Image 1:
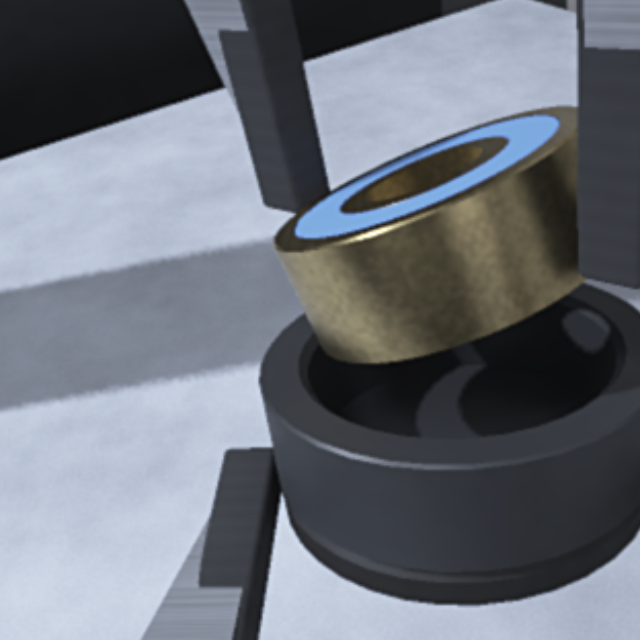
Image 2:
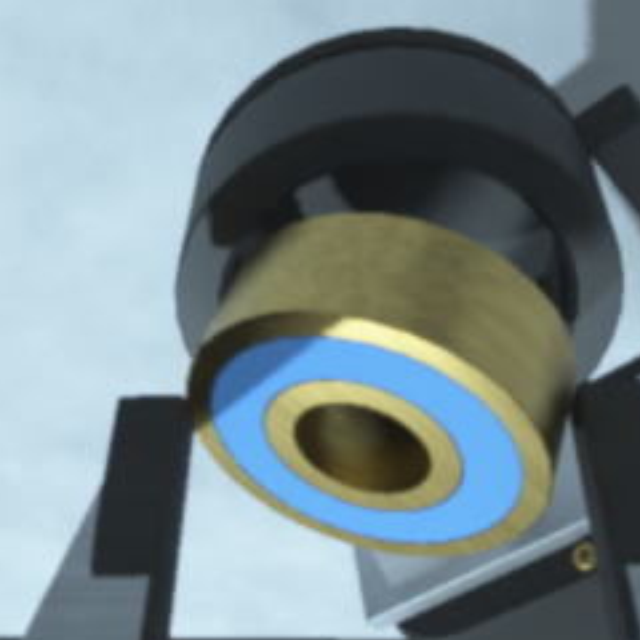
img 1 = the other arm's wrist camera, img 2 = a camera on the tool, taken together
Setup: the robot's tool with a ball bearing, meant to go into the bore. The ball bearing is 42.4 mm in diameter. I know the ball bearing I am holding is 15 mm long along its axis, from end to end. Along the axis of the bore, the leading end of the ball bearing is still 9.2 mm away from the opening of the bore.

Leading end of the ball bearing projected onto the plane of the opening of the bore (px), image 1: [465, 341]
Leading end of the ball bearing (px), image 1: [463, 281]
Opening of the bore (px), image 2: [396, 316]

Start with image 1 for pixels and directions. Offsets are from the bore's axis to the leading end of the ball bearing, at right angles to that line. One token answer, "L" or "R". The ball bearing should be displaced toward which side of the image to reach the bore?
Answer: L

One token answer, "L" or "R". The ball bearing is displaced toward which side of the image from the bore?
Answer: R
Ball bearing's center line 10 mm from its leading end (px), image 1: [437, 212]
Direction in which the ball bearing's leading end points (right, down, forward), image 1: [0.37, 0.81, 0.46]
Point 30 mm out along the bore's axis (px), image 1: [448, 124]
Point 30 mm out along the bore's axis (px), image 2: [404, 492]
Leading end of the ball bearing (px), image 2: [396, 352]

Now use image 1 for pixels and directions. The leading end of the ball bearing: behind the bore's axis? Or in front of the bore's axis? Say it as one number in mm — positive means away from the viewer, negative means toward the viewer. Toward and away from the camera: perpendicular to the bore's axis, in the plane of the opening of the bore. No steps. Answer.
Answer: +1.6

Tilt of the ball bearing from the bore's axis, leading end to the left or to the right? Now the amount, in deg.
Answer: 17 deg right
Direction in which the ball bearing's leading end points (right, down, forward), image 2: [0.30, -0.75, 0.59]
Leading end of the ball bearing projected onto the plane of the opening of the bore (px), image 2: [394, 305]
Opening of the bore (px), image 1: [459, 346]
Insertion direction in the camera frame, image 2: [0.03, -0.69, 0.73]
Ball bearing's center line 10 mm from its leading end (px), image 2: [374, 415]

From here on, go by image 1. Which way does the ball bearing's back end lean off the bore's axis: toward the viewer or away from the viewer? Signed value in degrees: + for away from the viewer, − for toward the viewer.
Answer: +5

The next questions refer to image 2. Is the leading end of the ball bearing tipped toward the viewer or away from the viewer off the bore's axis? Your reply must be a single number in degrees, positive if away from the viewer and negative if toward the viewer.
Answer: -7

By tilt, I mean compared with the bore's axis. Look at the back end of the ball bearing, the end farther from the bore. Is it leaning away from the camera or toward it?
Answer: Away
